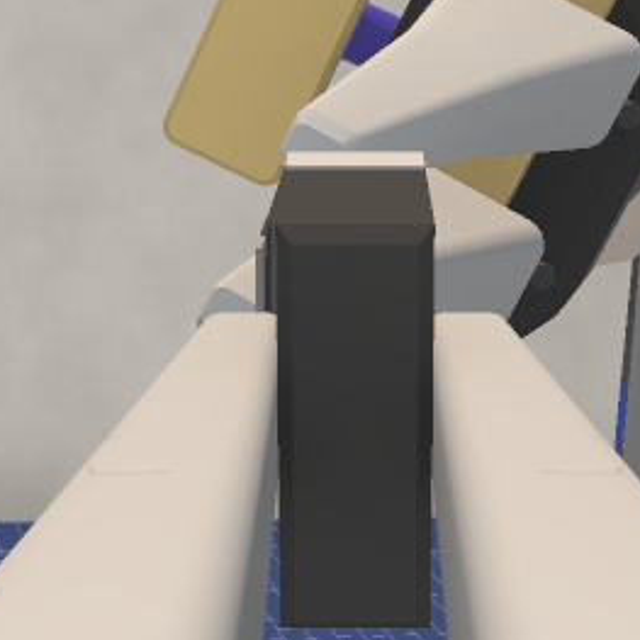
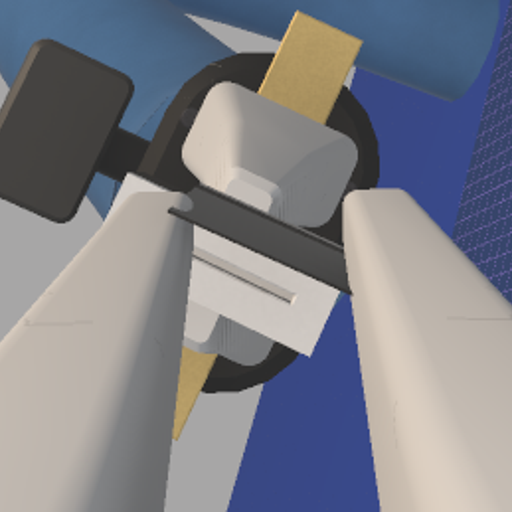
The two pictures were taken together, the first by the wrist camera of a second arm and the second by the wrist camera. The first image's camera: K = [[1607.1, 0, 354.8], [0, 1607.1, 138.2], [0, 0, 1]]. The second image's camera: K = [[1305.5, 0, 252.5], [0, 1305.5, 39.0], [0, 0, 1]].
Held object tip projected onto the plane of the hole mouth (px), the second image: (273, 216)
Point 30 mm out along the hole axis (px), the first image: (355, 233)
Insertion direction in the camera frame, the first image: [0.00, 0.23, -0.97]
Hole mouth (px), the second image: (218, 264)

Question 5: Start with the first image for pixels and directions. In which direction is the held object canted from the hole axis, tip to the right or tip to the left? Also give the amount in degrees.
2° left
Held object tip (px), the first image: (258, 360)
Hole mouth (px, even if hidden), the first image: (355, 329)
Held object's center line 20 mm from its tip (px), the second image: (272, 230)

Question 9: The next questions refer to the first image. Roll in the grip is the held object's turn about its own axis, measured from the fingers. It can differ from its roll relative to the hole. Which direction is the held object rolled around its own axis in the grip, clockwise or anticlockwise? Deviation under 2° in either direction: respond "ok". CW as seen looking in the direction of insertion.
Clockwise

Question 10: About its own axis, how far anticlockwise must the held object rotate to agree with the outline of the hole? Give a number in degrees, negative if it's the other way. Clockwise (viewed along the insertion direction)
-1
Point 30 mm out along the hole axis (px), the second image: (207, 284)
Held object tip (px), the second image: (273, 217)
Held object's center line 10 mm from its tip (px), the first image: (268, 324)

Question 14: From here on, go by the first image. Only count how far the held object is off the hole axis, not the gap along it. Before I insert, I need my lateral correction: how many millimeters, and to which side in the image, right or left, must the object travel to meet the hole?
8.5 mm, right

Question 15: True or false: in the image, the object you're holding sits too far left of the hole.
True
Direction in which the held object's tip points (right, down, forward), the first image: [-0.04, 0.22, -0.97]

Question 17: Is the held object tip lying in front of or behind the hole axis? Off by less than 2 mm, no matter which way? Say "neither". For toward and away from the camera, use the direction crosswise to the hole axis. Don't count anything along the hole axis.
Behind

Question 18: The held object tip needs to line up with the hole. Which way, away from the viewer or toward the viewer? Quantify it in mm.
4.8 mm toward
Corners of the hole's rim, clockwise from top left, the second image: (145, 224), (294, 295), (290, 304), (141, 232)
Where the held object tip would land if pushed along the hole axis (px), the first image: (256, 371)

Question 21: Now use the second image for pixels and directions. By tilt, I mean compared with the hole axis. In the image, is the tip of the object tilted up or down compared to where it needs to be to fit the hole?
up

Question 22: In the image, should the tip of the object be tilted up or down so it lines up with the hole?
down
